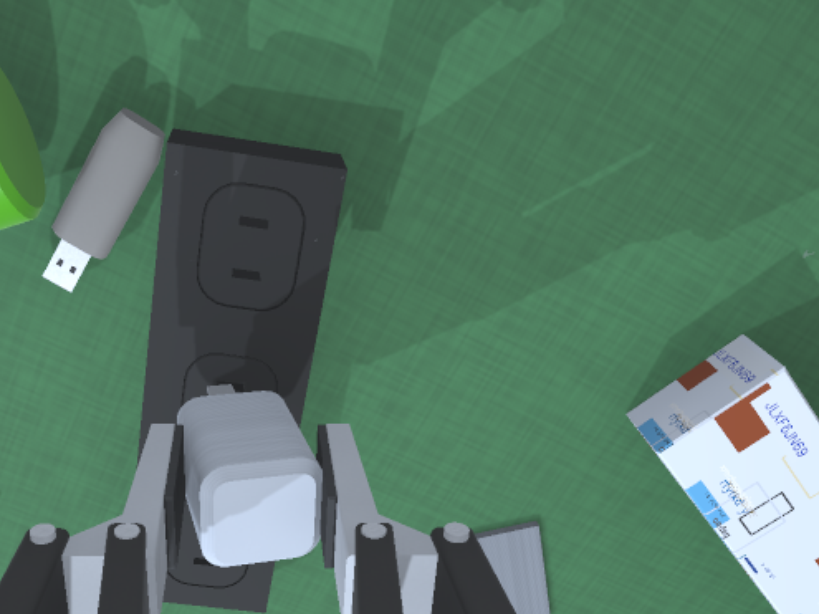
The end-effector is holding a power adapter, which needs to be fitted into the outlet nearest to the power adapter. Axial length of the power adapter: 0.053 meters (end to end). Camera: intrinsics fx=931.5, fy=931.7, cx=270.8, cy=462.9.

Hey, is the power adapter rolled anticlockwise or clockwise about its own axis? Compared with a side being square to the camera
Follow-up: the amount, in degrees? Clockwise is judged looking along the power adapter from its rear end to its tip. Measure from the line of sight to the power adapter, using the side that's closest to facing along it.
clockwise, 19°

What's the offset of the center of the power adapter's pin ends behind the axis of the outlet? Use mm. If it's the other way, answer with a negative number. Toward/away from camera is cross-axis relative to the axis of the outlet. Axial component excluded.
-0.1

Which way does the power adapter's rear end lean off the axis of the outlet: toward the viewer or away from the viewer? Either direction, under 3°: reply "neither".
neither

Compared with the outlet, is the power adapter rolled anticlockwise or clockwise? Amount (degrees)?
anticlockwise, 8°

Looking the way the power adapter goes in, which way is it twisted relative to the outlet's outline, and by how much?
Counterclockwise, 8°

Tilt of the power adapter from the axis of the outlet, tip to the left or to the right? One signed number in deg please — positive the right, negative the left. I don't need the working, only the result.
-12

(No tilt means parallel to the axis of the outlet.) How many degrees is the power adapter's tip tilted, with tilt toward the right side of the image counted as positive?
-12°

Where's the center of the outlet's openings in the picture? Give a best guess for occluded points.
[227, 408]

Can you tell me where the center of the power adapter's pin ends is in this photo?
[219, 409]

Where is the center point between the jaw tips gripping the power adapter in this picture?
[250, 457]

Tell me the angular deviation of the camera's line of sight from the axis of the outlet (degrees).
26°

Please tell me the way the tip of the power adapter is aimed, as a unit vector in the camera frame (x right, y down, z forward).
[-0.23, -0.49, 0.84]

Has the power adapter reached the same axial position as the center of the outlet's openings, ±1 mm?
yes

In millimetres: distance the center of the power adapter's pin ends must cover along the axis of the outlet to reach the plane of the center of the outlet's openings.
0.9 mm

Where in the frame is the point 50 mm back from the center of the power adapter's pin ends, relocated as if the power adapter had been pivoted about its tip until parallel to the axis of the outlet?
[212, 511]

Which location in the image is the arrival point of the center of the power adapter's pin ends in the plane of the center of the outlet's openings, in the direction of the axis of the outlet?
[219, 407]
